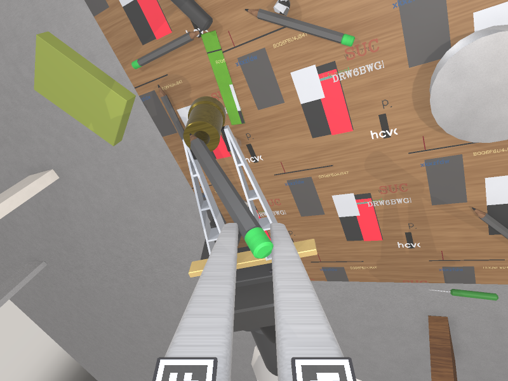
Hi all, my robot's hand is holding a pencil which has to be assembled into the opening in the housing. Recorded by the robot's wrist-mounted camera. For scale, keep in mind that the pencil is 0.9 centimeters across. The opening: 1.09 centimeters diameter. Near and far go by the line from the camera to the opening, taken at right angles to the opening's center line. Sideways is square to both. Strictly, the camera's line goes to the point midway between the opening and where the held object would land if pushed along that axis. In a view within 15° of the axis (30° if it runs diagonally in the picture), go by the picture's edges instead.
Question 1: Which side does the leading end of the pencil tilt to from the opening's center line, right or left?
left
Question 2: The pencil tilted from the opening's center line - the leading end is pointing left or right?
left
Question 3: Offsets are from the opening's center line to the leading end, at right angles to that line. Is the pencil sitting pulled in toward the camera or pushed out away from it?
Pulled in toward the camera, 1 mm.
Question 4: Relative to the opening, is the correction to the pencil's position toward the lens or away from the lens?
Away from the lens
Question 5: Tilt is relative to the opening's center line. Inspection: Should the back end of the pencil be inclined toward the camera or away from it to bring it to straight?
The back end should be inclined 9° away from the camera.
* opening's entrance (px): (201, 138)
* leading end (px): (190, 134)
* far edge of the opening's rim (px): (199, 145)
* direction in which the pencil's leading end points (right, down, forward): [-0.41, -0.55, 0.72]
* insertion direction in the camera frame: [0.00, -0.62, 0.79]
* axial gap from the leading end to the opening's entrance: 1 mm
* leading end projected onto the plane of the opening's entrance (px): (190, 133)
